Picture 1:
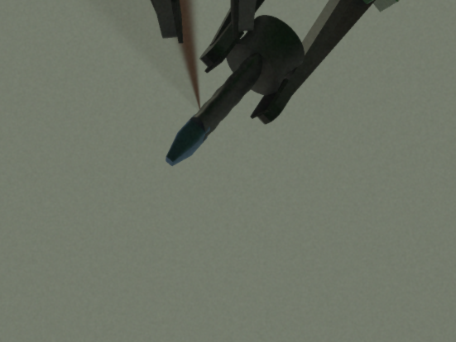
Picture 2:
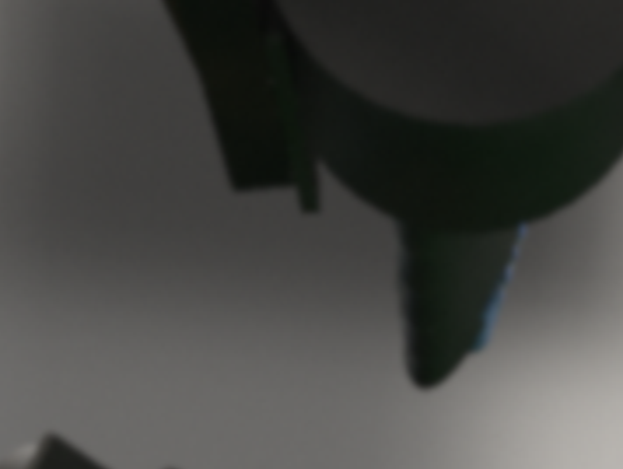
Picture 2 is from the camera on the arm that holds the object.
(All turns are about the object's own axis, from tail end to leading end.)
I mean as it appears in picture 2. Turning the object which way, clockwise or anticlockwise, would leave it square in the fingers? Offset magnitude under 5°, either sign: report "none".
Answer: anticlockwise
